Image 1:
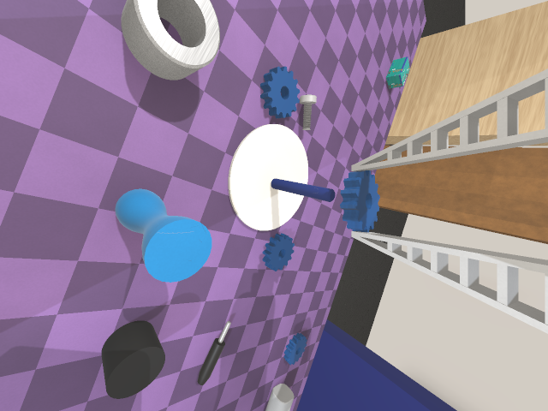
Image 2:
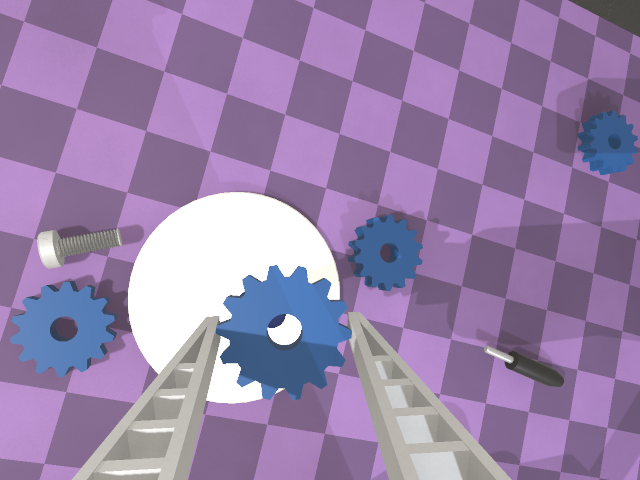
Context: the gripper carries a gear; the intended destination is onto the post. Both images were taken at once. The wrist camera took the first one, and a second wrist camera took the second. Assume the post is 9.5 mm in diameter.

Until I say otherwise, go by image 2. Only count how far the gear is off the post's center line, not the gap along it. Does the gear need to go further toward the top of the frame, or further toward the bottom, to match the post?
Further toward the top
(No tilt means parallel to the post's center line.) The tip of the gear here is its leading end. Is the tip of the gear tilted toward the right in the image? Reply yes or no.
yes
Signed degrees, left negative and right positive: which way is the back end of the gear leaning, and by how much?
-12°
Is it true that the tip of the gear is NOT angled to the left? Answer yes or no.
yes
